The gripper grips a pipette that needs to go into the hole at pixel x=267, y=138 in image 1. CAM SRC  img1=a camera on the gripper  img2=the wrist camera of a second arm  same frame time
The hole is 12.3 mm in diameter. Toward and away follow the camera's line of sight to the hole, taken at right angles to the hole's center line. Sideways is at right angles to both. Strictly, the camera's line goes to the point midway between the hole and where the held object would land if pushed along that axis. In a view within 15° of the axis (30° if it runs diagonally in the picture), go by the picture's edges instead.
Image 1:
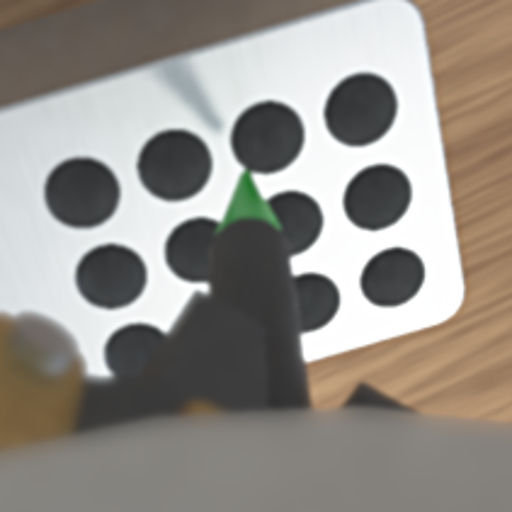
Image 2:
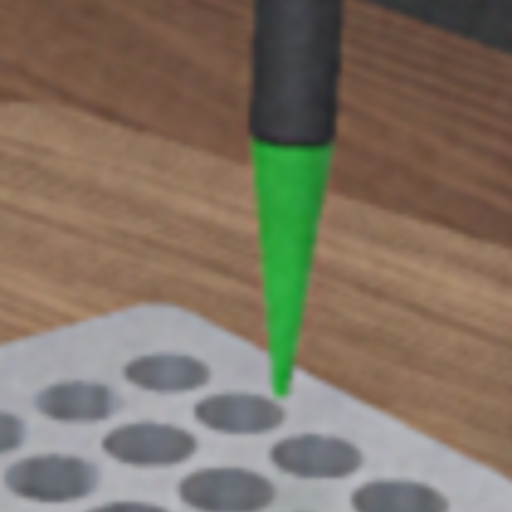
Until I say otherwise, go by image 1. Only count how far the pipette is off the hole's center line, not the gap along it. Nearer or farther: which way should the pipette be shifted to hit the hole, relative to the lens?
Nearer
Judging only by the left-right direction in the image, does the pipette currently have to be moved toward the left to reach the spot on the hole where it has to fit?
No
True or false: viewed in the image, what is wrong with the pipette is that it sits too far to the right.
False
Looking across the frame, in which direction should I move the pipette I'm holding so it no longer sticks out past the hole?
To the right.
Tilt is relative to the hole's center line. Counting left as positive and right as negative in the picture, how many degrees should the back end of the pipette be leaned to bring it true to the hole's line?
-5.8°
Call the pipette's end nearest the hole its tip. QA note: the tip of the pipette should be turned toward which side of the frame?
Left
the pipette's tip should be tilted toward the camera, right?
yes
